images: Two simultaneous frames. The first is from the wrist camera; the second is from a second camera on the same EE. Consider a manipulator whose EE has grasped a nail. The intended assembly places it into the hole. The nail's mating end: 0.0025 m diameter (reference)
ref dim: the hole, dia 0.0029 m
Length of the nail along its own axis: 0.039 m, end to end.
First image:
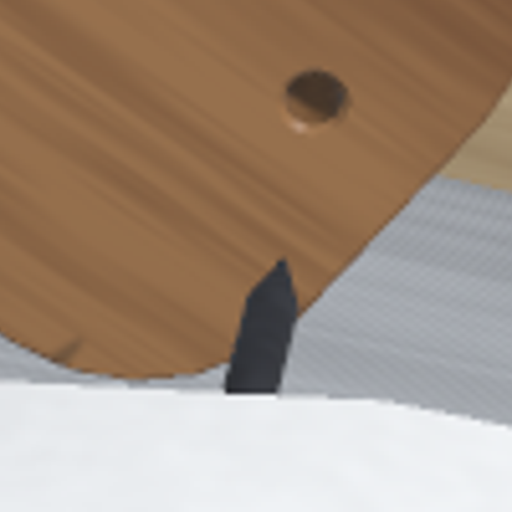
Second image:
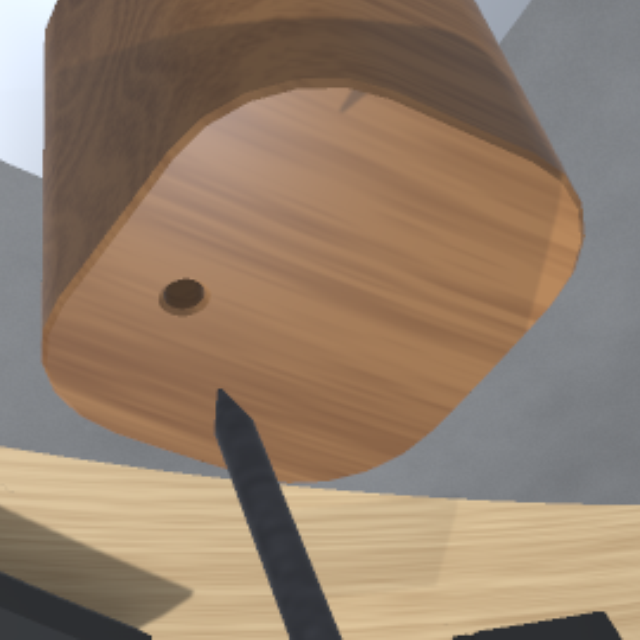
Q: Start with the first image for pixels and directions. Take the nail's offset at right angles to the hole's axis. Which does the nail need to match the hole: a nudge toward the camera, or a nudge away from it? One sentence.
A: It needs a nudge toward the camera.
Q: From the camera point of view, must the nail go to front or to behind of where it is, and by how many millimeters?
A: To front, 2.3 mm
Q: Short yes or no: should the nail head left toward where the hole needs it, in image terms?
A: No
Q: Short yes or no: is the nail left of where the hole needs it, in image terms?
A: Yes
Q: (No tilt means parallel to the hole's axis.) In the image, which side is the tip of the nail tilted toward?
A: Right
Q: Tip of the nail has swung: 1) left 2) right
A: 2
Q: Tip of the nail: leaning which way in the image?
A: Right
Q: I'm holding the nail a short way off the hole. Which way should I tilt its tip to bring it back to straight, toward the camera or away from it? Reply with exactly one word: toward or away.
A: away
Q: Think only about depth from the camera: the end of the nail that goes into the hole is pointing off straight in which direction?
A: Toward the camera
